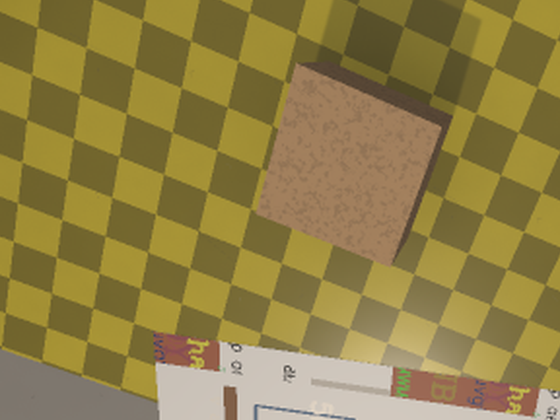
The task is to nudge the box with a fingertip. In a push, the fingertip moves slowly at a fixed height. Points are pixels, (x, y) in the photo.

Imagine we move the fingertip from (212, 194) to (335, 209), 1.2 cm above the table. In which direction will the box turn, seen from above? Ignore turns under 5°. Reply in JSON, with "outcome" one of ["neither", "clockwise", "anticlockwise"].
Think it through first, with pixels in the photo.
In the photo, it goes mostly right.
The center of mass is at (359, 162). Projected to the push's height, it's at (365, 158).
The push's line passes below the center of mass.
Pushing right, below the center of mass, turns it counterclockwise.
Answer: {"outcome": "anticlockwise"}
